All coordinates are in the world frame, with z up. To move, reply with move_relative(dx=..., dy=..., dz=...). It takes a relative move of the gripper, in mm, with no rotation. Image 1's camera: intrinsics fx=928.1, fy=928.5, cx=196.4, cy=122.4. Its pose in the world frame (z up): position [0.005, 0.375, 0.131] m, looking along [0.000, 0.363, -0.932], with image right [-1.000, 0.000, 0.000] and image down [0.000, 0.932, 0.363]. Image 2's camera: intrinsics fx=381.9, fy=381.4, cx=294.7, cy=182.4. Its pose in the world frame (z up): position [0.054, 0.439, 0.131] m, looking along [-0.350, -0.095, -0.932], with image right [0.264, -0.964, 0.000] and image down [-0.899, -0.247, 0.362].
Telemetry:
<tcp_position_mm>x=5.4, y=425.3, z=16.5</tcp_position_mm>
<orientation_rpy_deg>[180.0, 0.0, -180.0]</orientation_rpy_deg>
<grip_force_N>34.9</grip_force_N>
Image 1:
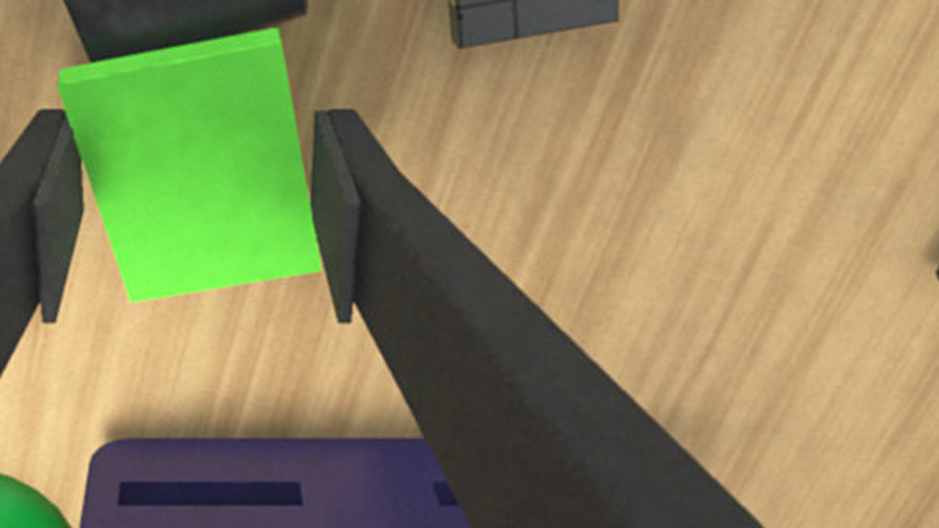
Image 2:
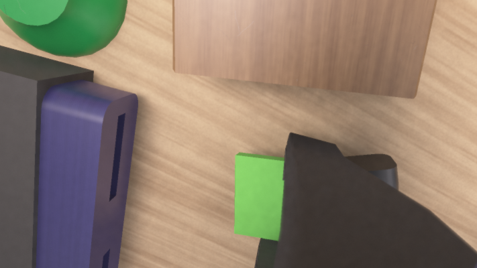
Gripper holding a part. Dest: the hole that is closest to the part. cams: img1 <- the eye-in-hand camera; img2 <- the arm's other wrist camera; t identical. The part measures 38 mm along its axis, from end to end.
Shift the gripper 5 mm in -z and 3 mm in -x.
move_relative(dx=-3.0, dy=0.0, dz=-5.0)
